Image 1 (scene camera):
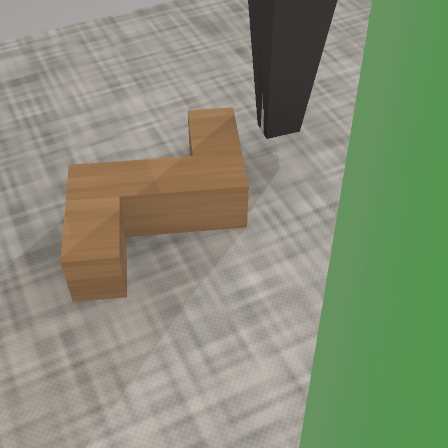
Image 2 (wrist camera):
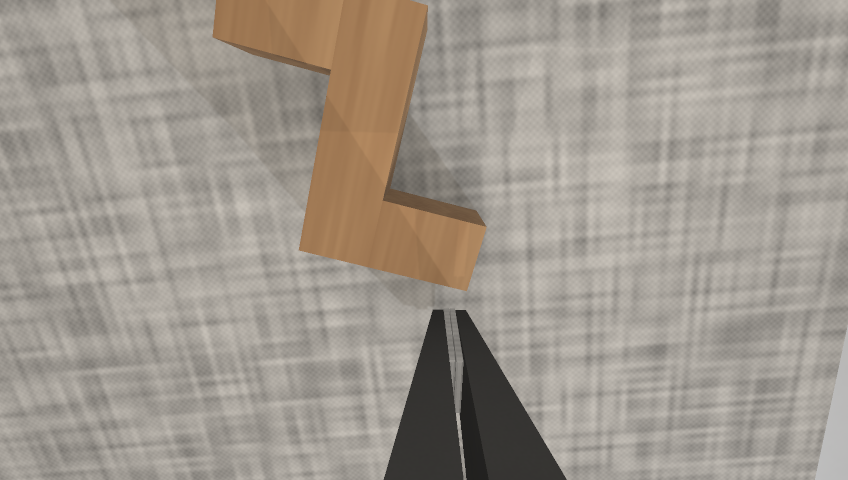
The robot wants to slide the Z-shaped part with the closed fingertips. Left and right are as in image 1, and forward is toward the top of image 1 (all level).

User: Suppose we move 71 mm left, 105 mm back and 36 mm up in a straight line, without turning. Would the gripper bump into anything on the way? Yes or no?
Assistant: Yes
